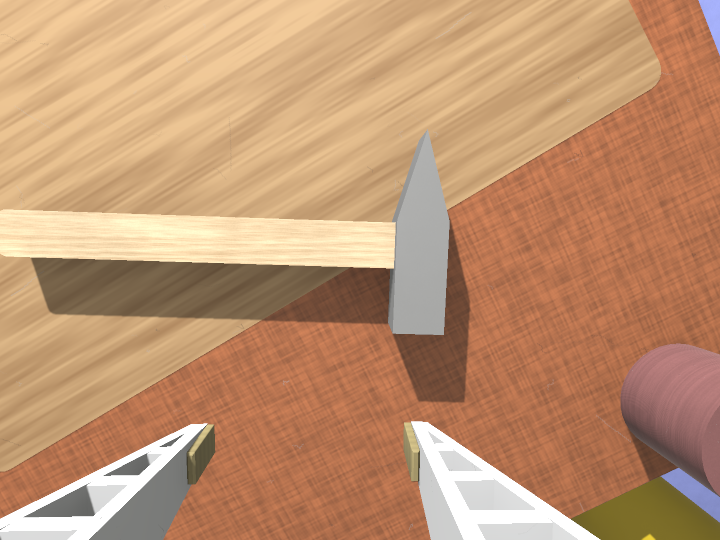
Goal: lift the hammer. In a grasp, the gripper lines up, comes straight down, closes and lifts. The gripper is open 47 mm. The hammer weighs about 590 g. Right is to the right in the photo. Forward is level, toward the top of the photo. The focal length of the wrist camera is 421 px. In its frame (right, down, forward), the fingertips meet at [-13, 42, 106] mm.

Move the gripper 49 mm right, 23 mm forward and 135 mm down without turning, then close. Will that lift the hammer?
Yes.

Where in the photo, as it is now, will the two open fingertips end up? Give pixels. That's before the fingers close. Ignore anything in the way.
[376, 283] and [458, 282]

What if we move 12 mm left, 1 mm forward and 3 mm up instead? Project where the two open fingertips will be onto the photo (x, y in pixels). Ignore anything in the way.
[163, 441] and [357, 439]

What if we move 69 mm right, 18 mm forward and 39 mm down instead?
[453, 329] and [589, 328]

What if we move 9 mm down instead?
[225, 421] and [399, 420]

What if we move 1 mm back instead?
[215, 443] and [403, 441]

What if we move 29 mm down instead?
[244, 393] and [391, 392]

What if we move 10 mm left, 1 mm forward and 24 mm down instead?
[208, 395] and [362, 394]

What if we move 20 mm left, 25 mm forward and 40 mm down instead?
[191, 309] and [331, 309]

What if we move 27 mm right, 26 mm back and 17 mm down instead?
[326, 491] and [483, 489]
